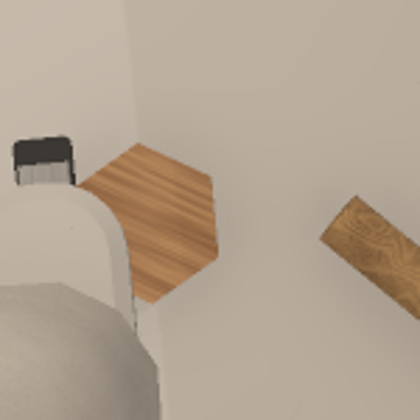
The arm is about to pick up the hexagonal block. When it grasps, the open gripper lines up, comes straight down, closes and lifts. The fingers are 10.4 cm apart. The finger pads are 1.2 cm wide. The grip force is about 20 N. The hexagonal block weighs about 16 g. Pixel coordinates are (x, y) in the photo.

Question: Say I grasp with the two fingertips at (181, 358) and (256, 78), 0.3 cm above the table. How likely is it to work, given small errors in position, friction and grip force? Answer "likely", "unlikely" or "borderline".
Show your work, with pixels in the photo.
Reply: Way in: clear.
The fingers overlap it by 1.0 cm from their tips.
They meet a corner or a slope.
That's too steep for friction to hold.
Answer: unlikely
